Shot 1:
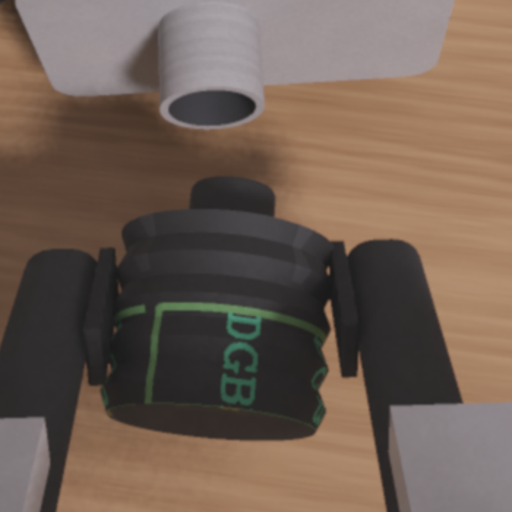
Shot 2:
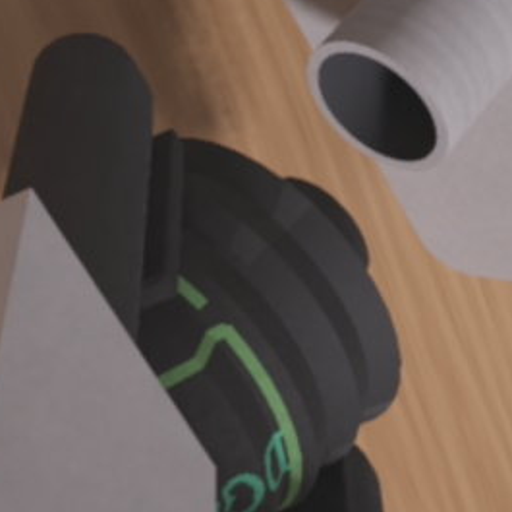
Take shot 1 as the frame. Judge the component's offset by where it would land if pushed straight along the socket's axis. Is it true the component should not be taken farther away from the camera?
No
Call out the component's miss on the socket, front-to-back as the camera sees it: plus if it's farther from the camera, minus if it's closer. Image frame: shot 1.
-2.0 mm
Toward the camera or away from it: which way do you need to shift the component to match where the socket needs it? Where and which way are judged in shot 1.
Away
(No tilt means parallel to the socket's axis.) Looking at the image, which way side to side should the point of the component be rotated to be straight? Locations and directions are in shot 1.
Left
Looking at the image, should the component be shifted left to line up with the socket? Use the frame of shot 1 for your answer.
Yes
